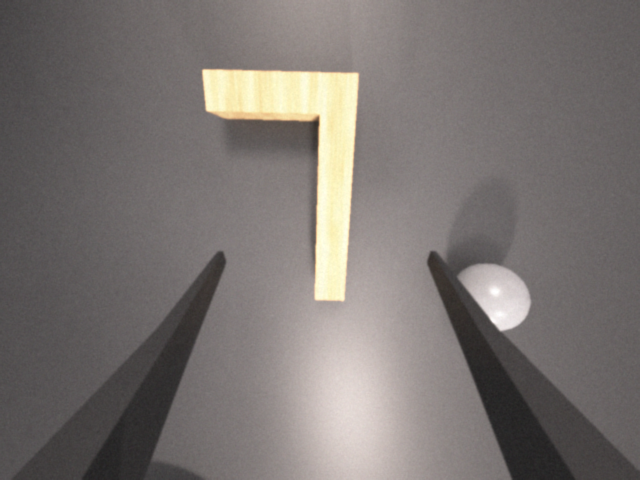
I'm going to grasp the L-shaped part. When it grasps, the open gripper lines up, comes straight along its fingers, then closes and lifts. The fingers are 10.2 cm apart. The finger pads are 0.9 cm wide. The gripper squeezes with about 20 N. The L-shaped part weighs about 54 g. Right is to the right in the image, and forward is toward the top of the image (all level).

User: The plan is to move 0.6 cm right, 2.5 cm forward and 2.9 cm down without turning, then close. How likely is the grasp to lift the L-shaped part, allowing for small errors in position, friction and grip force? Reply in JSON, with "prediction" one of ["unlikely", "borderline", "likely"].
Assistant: {"prediction": "borderline"}
